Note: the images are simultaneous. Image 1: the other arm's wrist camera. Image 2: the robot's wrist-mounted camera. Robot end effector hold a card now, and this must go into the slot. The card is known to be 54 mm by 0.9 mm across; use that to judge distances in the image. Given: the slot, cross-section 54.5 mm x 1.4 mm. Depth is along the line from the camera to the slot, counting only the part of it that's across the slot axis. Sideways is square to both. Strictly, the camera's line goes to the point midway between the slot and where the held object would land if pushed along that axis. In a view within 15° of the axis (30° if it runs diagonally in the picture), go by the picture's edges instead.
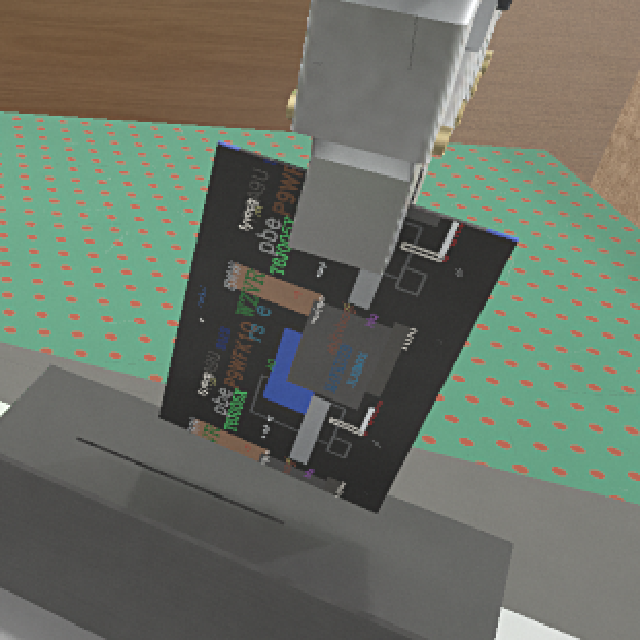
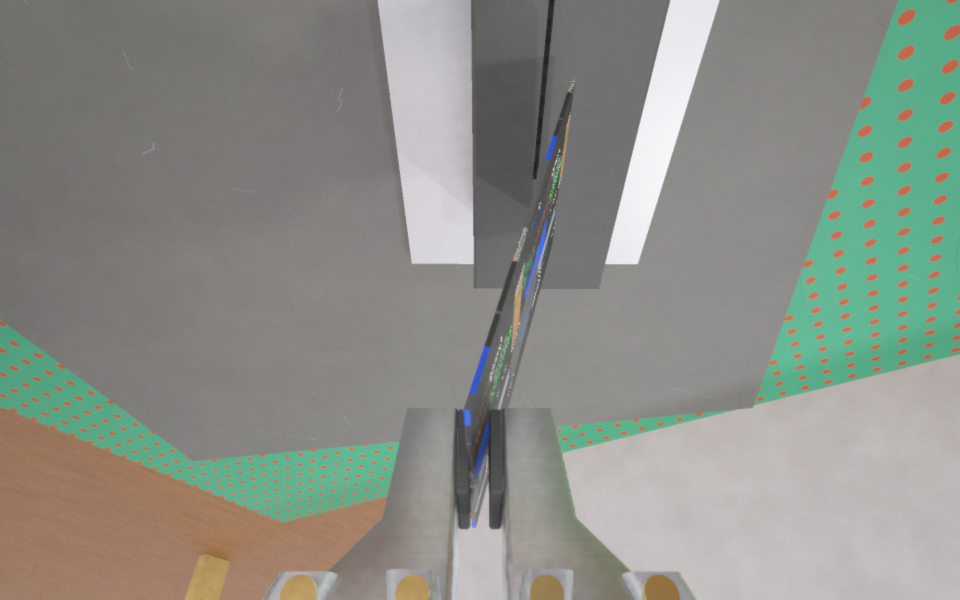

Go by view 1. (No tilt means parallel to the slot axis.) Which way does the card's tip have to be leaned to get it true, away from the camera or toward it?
Toward
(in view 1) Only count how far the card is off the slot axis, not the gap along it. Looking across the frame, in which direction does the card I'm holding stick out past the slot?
To the right.
